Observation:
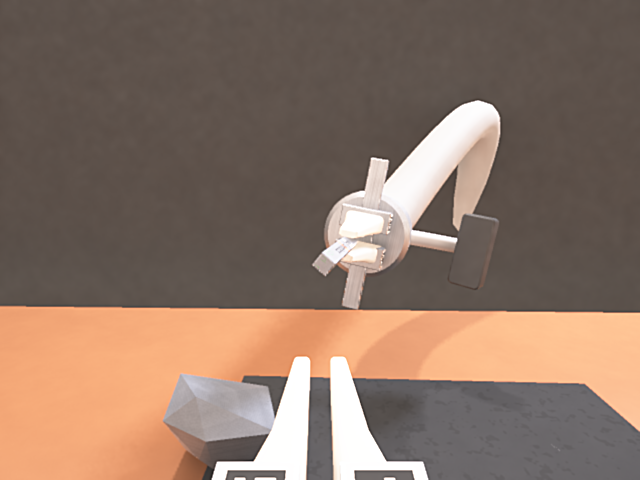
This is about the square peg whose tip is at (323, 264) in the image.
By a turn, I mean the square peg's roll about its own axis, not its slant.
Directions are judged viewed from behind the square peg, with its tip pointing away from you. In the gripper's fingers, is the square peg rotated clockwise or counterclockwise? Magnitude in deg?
29° counterclockwise

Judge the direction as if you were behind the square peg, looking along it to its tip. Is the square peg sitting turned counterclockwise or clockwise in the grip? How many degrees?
29° counterclockwise

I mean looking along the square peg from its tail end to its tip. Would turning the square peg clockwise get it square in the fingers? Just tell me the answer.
Yes

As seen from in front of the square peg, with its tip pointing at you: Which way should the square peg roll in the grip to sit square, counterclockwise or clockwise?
Counterclockwise
